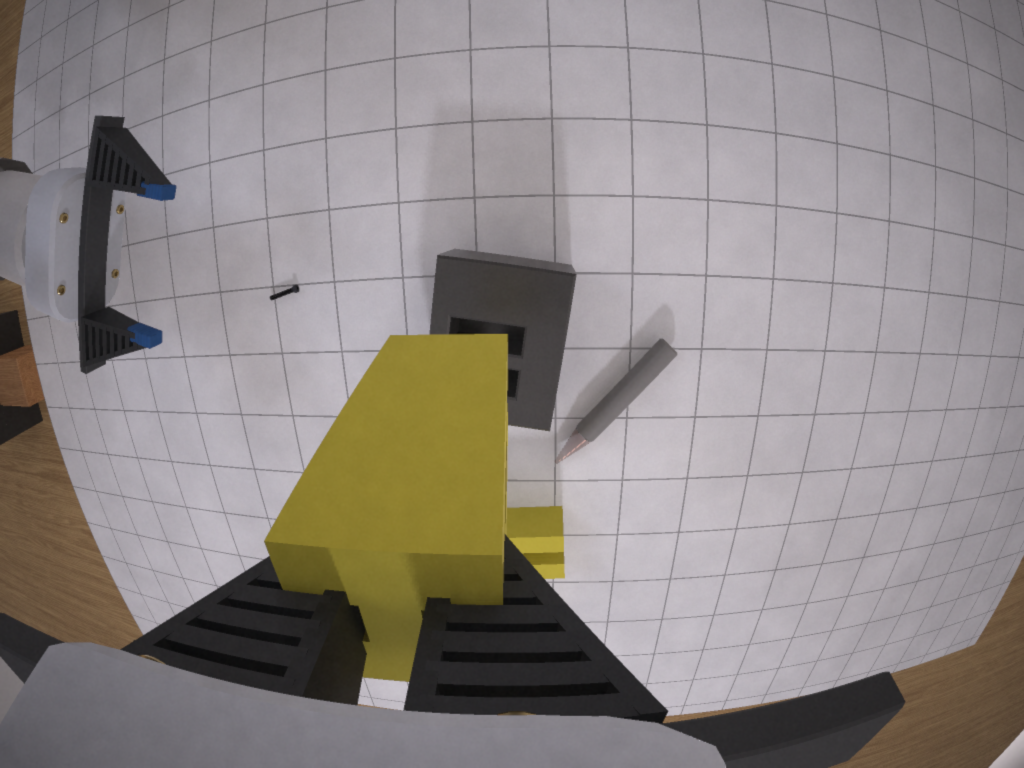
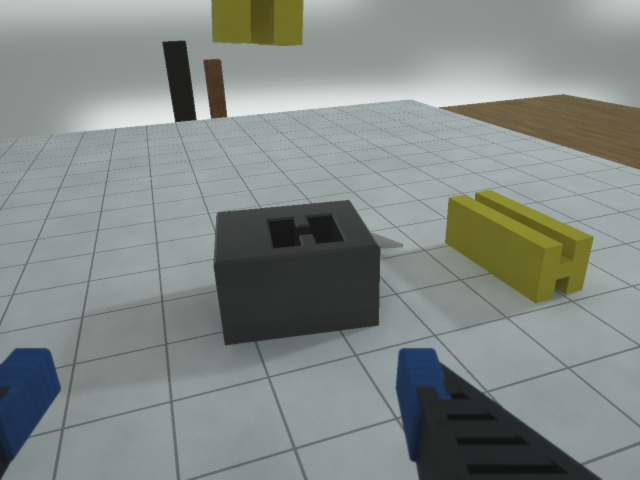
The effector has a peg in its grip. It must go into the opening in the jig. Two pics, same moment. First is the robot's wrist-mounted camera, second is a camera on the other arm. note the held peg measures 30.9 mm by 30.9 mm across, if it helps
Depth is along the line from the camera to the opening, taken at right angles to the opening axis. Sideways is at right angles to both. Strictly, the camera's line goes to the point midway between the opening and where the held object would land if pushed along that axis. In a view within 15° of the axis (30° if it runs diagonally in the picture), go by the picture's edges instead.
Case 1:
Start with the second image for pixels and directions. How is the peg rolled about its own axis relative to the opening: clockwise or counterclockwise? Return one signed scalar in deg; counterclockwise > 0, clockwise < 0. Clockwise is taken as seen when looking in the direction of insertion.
7
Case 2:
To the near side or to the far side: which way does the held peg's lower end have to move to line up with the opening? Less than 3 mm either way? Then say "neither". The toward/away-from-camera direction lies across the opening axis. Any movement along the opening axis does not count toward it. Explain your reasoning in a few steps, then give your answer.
The second image: tip at (255, 43), opening at (304, 229)
The first image: tip at (450, 388), opening at (483, 358)
Let g be the gap along the axis, d the offset away from the second image's camera, and s the offset to the right in the second image
s ≈ -15.9 mm
In the second image it looks 75.8 mm out along the axis: 0.91 g + 0.4 d + 0.01 s = 75.8
In the first image it looks -4.8 mm across the axis (right is positive): 0.98 d + 0.2 s = -4.8
Solving: g = 84.2 mm, d = -1.7 mm
Final answer: neither
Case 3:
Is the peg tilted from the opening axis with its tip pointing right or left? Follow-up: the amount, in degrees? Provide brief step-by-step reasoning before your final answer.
Tip at (255, 43)
10 mm back along its center line: (255, 16)
If it were straight, that would be at (252, 16)
The difference has a component of 2.2 px right
At about 2.54 px/mm, that's 2.2 / 2.54 = 0.9 mm
Its tail end leans asin(0.9 / 10) = 5° that way, so its tip points left
Final answer: 5 deg left
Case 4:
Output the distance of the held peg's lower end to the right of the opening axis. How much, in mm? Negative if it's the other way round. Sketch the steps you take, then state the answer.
Tip at (255, 43), opening at (304, 229)
Gap along the axis ≈ 83.9 mm
Pushed straight in, it lands at (271, 232)
Its miss has a component of 33.4 px left
Scale that way ≈ 2.1 px/mm
Offset = 33.4 / 2.1 = 15.9 mm
Final answer: -15.9
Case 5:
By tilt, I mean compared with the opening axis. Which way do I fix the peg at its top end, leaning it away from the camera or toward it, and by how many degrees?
Toward the camera, 5°
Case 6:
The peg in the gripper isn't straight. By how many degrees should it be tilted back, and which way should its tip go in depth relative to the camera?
5°, tip away from the camera
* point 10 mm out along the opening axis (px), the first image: (480, 365)
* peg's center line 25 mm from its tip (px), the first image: (438, 435)
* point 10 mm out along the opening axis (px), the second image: (303, 209)
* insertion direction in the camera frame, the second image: [0.04, 0.90, 0.43]
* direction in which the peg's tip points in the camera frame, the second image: [-0.04, 0.94, 0.34]
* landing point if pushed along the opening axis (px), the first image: (486, 323)
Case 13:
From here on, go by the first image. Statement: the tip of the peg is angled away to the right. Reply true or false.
false
